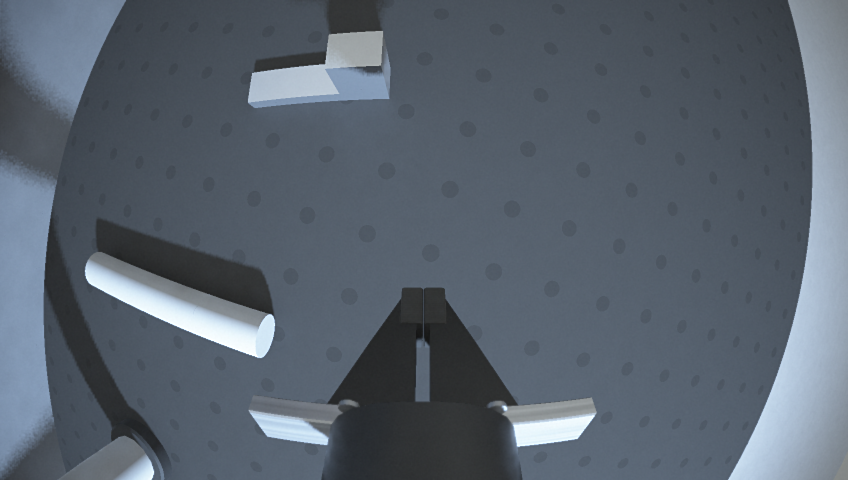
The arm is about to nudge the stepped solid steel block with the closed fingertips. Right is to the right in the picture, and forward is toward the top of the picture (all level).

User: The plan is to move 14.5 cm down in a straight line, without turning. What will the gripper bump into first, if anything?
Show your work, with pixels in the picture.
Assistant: Path of the gripper's tip: (423, 300) to (423, 267)
Height above the table: 14.2 cm to -0.3 cm
After 13.9 cm, a finger hits the table at (431, 274).
Answer: The table
